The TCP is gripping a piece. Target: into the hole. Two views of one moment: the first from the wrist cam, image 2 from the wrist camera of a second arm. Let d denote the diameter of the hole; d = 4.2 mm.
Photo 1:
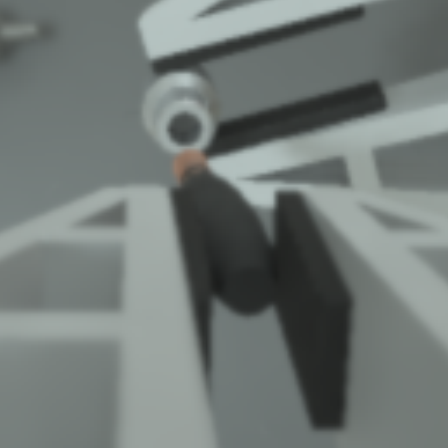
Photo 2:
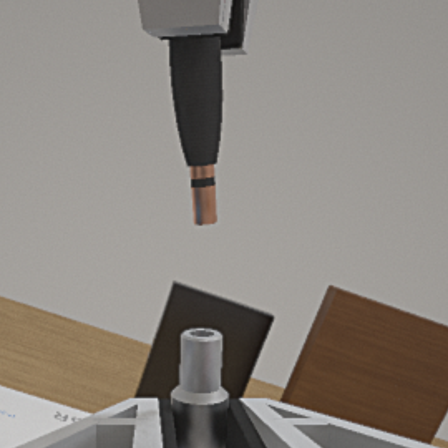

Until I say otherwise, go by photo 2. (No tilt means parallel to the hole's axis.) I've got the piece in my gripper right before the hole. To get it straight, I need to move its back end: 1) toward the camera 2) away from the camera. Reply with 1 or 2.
2
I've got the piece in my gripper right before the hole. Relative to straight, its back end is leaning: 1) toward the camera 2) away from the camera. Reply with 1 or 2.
1
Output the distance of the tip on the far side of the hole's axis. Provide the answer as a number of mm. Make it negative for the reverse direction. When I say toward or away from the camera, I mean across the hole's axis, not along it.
0
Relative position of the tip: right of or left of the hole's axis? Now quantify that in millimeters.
0 mm
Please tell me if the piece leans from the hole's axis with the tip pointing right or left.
Right
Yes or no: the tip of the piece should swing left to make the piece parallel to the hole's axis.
Yes
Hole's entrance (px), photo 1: (185, 129)
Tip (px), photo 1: (189, 165)
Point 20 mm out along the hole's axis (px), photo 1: (192, 169)
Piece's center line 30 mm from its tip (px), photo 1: (243, 278)
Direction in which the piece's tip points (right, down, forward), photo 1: [-0.12, -0.36, 0.93]
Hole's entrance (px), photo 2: (201, 333)
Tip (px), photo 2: (205, 223)
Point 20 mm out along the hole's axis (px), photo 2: (206, 207)
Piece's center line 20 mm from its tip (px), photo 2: (196, 76)
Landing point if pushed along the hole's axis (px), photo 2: (201, 333)
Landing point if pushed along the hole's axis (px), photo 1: (183, 130)
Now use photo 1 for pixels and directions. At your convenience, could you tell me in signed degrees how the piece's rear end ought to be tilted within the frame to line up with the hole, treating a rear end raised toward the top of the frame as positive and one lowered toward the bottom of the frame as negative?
+5°
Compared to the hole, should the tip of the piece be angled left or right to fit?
Right.
